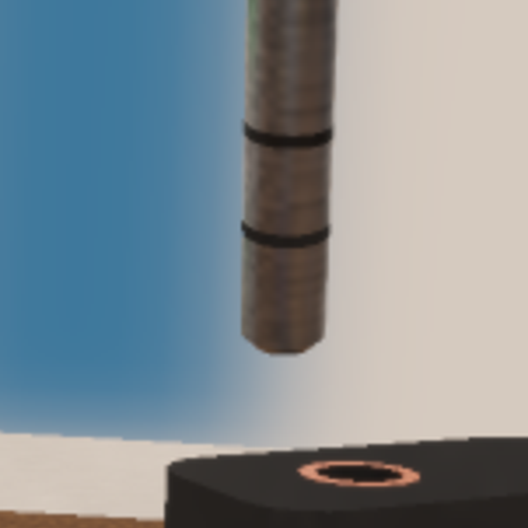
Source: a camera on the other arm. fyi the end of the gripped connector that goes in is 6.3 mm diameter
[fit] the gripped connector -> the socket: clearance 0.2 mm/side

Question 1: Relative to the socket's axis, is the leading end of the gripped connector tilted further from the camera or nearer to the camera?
further
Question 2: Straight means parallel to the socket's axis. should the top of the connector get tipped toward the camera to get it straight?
no
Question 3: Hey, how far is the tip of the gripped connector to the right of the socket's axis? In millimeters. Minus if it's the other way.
-6.2
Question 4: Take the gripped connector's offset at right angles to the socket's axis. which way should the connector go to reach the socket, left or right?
right
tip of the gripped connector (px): (283, 342)
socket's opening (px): (359, 474)
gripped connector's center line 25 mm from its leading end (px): (291, 16)
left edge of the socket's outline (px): (315, 471)
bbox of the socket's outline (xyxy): [315, 465, 404, 482]
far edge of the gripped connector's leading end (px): (284, 329)
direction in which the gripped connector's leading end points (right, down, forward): [-0.05, 0.90, 0.43]
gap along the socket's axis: 9.7 mm
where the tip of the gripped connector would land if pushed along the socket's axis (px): (276, 469)
